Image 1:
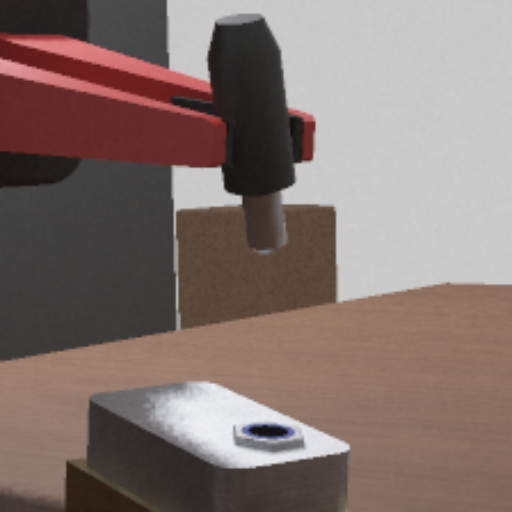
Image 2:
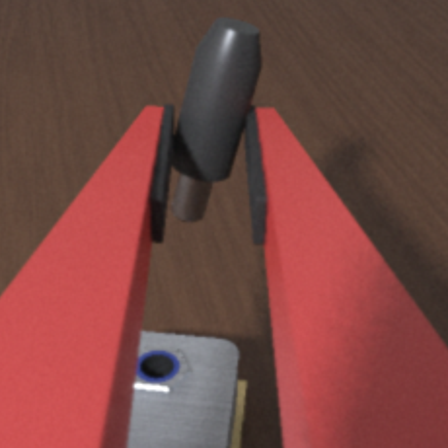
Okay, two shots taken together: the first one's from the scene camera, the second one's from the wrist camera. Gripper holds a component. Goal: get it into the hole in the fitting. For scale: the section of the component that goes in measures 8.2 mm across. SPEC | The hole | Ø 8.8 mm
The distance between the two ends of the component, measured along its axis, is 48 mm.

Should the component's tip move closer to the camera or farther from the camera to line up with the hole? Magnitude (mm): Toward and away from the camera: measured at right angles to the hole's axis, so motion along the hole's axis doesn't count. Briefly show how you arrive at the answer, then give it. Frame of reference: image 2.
Image 2: leading end at (186, 216), hole at (157, 366)
Image 1: leading end at (268, 248), hole at (268, 431)
Let g be the gap along the axis, d the offset away from image 2's camera, and s the offset to the right in image 2
s ≈ 7.8 mm
In image 2 it looks 33.8 mm out along the axis: 0.73 g + 0.68 d - 0.02 s = 33.8
In image 1 it looks 37.6 mm out along the axis: 0.96 g - 0.2 d - 0.2 s = 37.6
Solving: g = 41.8 mm, d = 5.0 mm
So: closer, 5.0 mm
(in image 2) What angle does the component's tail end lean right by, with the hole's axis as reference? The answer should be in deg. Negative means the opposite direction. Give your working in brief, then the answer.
Leading end at (186, 216)
30 mm back along its center line: (216, 102)
If it were straight, that would be at (185, 99)
The difference has a component of 30.8 px right
At about 4.53 px/mm, that's 30.8 / 4.53 = 6.8 mm
Its tail end leans asin(6.8 / 30) = 13° that way, so its leading end points left
So: 13
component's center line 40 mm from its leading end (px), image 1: (244, 59)
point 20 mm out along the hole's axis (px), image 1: (273, 341)
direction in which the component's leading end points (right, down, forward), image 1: [0.10, 0.93, 0.36]
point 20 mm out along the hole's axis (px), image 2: (155, 303)
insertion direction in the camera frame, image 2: [-0.01, 0.90, 0.43]
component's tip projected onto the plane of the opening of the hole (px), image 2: (186, 352)
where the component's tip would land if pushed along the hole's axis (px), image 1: (257, 442)
